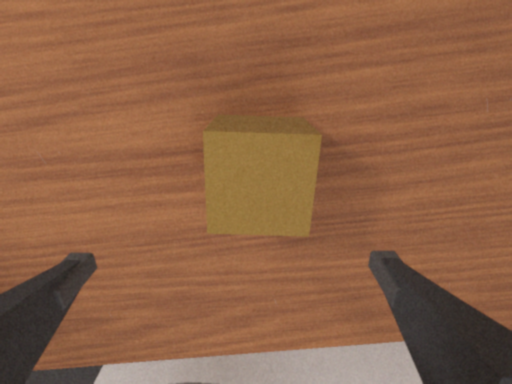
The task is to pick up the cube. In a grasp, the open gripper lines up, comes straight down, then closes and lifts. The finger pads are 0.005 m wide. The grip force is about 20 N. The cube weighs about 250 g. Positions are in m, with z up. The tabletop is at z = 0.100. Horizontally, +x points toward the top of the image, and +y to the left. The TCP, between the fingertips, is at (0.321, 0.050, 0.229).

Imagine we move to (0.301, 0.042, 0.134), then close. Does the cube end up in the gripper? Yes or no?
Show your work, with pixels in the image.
Open fingertips: (183, 200) and (327, 199)
Their height above the table: 0.034 m
Way in: clear.
The fingers overlap it by 0.031 m from their tips.
Width at the pads: 0.064 m
Once gripped, the pads press on it head-on.
Weight: about 250 g
Center of mass: (259, 170), 0.022 m horizontally from the middle of where it's gripped
The pads can hold that.
Answer: Yes
